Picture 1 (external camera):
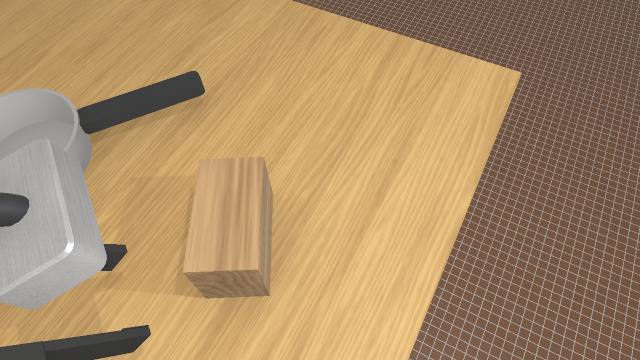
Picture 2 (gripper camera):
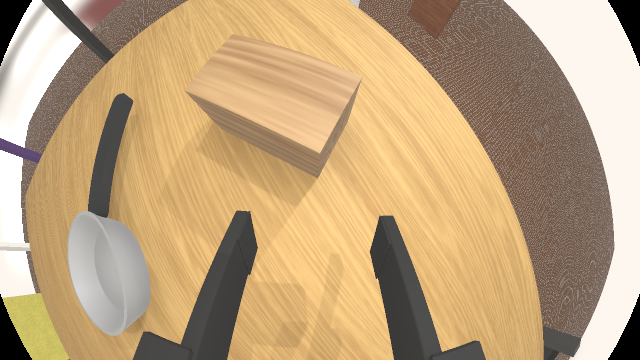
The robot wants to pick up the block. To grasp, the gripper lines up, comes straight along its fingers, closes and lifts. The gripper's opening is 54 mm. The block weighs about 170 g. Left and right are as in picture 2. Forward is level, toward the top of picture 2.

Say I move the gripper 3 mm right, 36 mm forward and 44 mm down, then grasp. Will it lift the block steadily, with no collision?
No.
